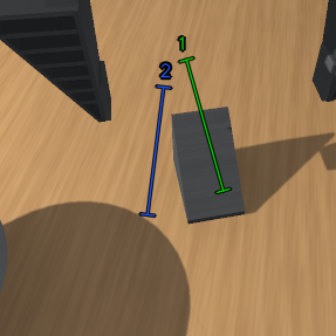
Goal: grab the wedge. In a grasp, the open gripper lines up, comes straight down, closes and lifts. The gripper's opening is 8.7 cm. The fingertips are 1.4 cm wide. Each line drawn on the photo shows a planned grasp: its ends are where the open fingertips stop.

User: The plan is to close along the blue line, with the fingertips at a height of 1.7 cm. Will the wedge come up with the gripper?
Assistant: No.
